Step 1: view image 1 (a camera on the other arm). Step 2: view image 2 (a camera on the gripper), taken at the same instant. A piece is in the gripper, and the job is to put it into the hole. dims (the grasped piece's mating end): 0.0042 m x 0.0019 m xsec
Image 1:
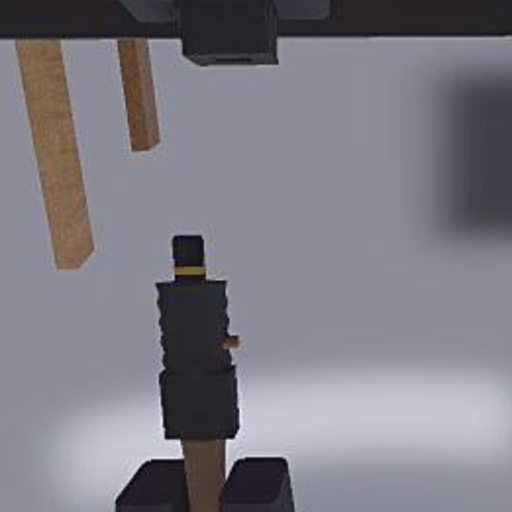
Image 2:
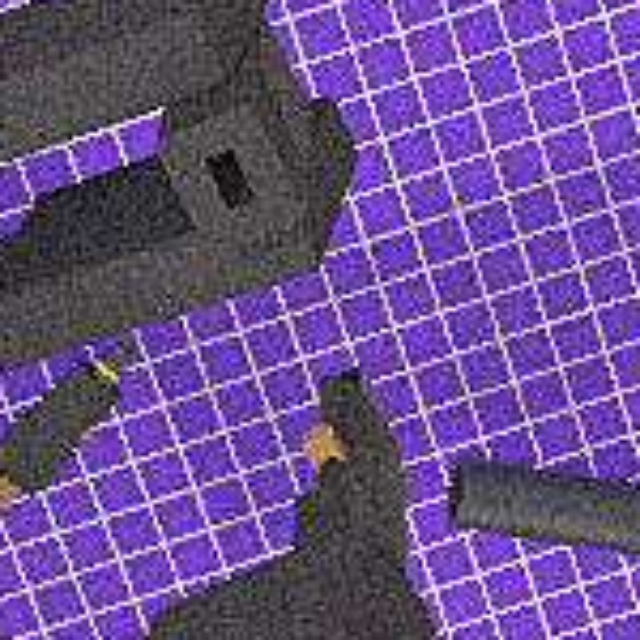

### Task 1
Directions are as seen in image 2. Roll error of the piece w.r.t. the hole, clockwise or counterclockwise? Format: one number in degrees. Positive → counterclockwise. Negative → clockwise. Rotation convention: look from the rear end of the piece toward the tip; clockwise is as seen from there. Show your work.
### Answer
Across its tip, its midline runs from [352, 393] to [371, 384]
Matched to the hole, that would run from [352, 392] to [372, 384]
So it's rolled about 2° counterclockwise
Final answer: 2
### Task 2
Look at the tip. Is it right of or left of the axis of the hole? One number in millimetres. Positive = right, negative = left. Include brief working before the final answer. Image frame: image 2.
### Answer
Tip at [362, 388], hole at [230, 180]
Gap along the axis ≈ 23.4 mm
Pushed straight in, it lands at [361, 247]
Its miss has a component of 135.2 px right
Scale that way ≈ 12.46 px/mm
Offset = 135.2 / 12.46 = 10.9 mm
Final answer: 10.9
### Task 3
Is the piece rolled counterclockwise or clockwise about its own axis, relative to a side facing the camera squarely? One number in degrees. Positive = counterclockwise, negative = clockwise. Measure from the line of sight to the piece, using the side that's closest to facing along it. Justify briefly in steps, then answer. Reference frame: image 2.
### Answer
Across its tip, its midline runs from [352, 393] to [371, 384]
Square to the camera, that would run from [351, 388] to [373, 388]
So it's rolled about 26° counterclockwise
Final answer: 26
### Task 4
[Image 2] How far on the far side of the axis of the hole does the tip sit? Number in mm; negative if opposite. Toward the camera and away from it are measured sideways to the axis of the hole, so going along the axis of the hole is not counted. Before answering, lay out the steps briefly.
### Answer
Image 2: tip at [362, 388], hole at [230, 180]
Image 1: tip at [187, 234], hole at [232, 60]
Let g be the gap along the axis, d the offset away from image 2's camera, and s the offset to the right in image 2
s ≈ 10.9 mm
In image 2 it looks 13.3 mm out along the axis: 0.4 g + 0.91 d - 0.07 s = 13.3
In image 1 it looks 24.6 mm out along the axis: 0.99 g - 0.05 d + 0.16 s = 24.6
Solving: g = 23.3 mm, d = 5.2 mm
Final answer: 5.2
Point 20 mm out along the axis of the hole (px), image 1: [242, 214]
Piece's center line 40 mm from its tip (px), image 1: [206, 480]
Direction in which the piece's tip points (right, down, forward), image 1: [-0.02, -0.98, -0.18]
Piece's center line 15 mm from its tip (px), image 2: [362, 502]
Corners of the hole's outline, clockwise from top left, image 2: [204, 160], [231, 149], [257, 199], [229, 211]
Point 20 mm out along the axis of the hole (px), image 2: [215, 291]
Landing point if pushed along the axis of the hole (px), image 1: [174, 70]
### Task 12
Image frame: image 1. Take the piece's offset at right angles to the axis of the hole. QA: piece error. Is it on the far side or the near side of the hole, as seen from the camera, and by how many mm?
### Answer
Far side, 9.2 mm
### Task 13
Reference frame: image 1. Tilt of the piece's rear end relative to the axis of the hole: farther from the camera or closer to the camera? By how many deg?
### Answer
0°
